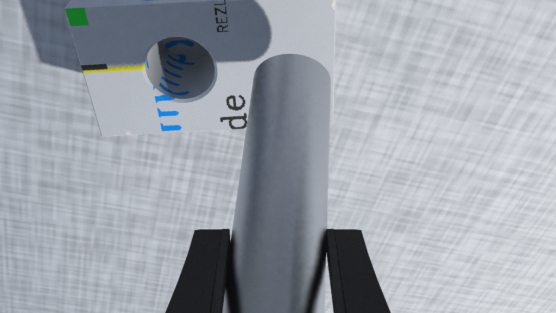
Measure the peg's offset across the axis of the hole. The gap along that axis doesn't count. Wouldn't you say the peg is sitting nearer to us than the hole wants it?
Yes

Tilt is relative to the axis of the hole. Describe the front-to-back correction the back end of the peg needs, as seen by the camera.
Leaning toward the camera

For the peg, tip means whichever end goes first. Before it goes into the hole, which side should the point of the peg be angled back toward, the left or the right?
It should be angled back toward the left.

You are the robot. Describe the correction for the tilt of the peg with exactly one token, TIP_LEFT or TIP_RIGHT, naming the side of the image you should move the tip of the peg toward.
TIP_LEFT

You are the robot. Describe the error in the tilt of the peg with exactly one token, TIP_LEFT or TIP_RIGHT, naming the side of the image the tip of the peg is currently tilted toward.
TIP_RIGHT

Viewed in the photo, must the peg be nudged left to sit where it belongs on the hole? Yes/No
Yes

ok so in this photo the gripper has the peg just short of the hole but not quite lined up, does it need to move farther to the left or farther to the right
farther to the left
